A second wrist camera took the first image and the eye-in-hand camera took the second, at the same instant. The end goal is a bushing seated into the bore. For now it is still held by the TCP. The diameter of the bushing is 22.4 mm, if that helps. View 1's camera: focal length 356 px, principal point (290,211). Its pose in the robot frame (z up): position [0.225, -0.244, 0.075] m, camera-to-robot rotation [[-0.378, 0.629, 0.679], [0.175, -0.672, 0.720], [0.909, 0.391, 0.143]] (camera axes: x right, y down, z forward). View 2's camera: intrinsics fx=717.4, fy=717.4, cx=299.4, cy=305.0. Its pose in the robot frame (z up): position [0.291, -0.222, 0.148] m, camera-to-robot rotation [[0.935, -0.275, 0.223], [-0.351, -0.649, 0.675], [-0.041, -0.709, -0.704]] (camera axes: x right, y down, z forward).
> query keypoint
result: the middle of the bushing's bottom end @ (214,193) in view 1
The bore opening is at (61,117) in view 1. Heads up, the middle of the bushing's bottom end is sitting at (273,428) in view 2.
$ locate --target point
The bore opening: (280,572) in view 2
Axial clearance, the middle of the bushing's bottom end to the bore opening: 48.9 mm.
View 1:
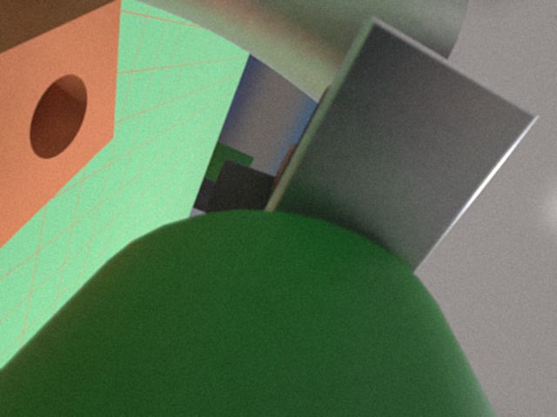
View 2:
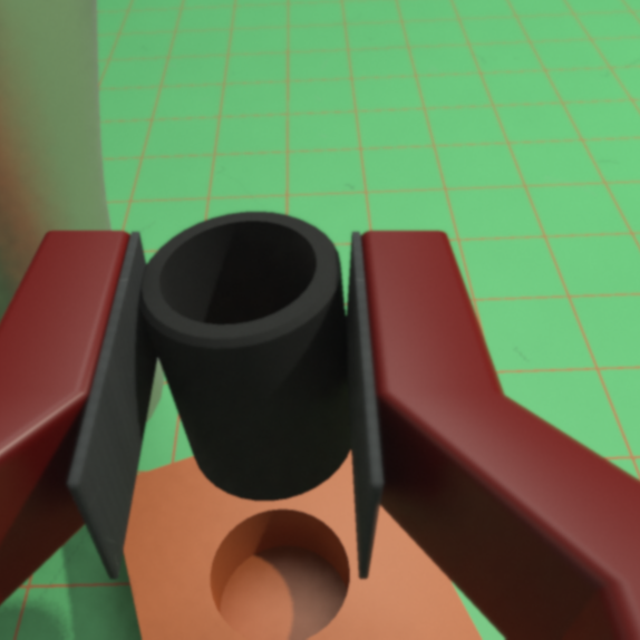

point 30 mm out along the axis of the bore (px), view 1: (160,160)
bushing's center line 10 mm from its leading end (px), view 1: (245,204)
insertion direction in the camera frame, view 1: [-0.91, -0.39, -0.14]
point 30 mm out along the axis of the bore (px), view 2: (268,486)
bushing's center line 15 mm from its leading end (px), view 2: (256,353)
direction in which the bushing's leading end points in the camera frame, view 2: [0.11, 0.73, 0.68]
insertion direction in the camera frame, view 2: [0.04, 0.71, 0.70]
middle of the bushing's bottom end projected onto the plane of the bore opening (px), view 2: (291,585)
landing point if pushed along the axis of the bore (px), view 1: (54,126)
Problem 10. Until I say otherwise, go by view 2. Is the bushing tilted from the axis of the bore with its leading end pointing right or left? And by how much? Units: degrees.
4 degrees right
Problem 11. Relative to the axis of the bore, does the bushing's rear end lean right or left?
left
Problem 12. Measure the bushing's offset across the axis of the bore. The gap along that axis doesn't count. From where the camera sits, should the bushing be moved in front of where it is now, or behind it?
behind
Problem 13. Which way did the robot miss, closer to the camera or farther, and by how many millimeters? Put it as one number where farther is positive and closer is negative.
-2.7 mm
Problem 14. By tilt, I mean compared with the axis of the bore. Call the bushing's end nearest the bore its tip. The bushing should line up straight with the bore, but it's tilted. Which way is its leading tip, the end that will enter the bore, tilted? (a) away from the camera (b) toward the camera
b
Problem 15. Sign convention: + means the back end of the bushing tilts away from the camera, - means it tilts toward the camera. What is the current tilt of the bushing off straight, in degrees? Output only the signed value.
+2
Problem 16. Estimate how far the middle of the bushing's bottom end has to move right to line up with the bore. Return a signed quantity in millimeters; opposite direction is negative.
-1.7
